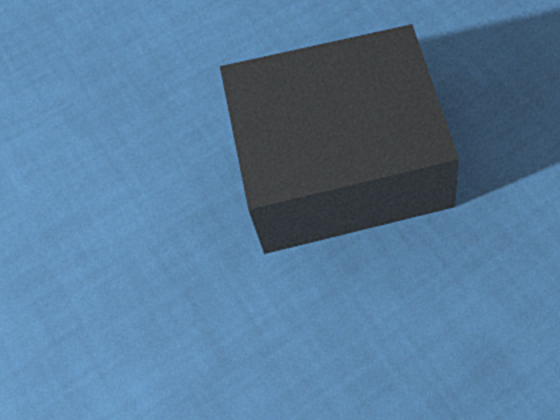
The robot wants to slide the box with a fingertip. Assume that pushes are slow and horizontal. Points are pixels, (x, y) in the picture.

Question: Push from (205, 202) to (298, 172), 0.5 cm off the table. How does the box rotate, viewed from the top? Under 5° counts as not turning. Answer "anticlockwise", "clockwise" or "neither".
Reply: neither
